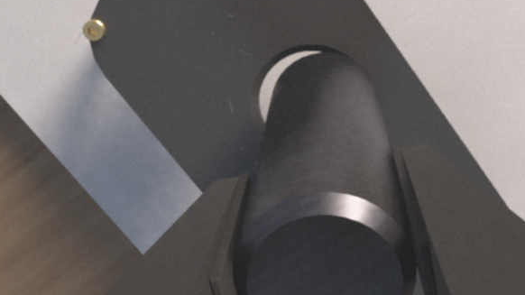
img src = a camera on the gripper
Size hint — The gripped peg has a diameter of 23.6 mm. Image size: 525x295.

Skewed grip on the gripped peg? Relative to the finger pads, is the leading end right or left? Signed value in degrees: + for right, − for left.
+1
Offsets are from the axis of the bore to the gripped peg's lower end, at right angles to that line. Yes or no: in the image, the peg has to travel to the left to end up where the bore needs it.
Yes
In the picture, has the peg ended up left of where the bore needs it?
No
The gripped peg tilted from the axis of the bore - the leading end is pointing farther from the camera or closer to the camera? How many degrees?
closer, 1°
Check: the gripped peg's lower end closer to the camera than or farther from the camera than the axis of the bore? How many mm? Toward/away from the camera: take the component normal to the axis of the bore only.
closer, 4 mm
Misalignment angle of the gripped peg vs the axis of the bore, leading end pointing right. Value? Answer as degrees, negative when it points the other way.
+1
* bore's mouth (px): [311, 104]
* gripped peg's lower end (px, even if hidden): [324, 101]
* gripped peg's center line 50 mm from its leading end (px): [324, 212]
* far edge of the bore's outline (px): [312, 153]
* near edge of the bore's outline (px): [310, 52]
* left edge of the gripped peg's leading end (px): [280, 101]
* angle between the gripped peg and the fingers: 3°
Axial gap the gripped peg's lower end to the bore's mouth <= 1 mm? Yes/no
no
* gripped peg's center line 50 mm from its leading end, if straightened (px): [330, 205]
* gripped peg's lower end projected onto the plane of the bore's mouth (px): [324, 89]
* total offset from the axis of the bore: 5 mm
